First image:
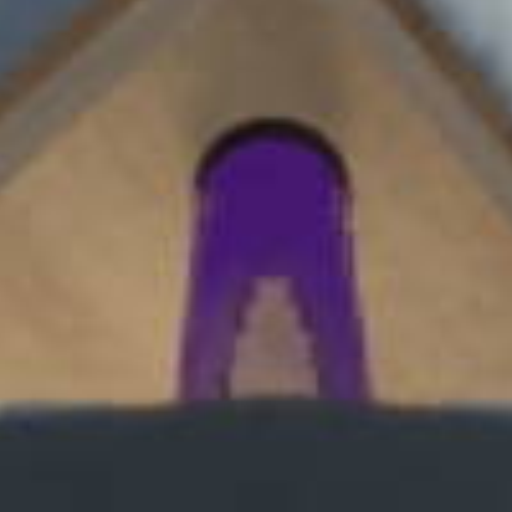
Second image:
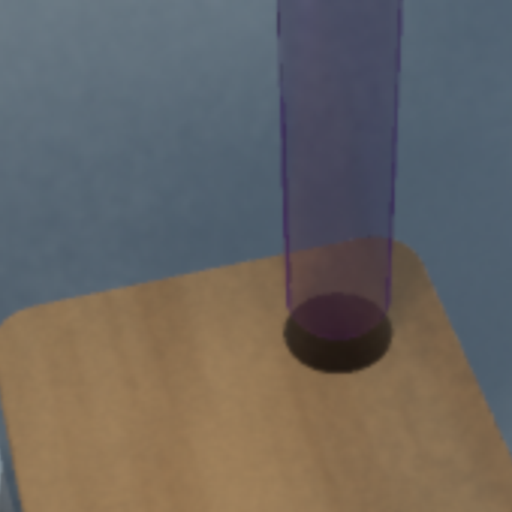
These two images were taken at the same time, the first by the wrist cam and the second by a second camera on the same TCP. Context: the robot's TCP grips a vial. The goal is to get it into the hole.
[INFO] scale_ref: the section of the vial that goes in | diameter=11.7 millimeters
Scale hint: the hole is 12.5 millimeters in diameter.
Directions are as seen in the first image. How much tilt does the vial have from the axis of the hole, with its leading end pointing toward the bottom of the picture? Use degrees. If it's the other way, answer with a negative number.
0
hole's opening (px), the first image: (271, 196)
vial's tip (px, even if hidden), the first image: (271, 212)
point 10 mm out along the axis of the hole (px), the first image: (271, 227)
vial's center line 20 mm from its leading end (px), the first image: (272, 279)
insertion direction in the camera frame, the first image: [0.00, -0.35, 0.94]
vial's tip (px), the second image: (337, 303)
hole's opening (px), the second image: (338, 332)
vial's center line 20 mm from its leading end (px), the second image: (338, 171)
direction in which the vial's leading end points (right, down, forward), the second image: [-0.01, 0.66, 0.75]
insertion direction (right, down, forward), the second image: [0.00, 0.66, 0.75]
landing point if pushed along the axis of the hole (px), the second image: (337, 333)
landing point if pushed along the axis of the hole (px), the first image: (271, 198)
